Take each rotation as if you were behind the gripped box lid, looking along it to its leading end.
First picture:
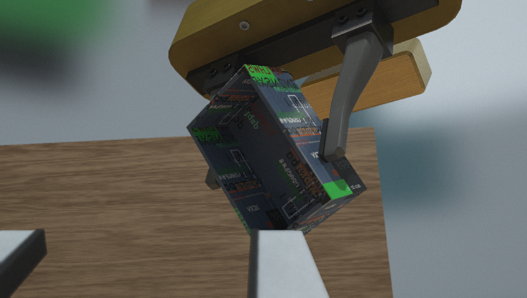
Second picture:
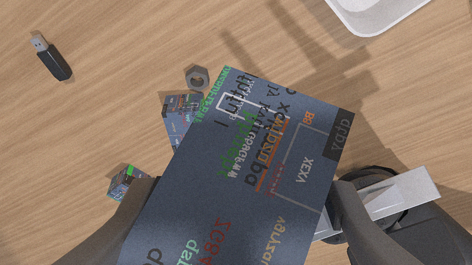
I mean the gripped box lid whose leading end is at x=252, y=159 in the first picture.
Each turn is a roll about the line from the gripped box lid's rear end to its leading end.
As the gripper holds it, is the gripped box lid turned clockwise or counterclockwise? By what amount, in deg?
clockwise, 23°
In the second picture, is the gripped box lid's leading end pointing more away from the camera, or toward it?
away
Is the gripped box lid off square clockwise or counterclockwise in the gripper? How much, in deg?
clockwise, 23°
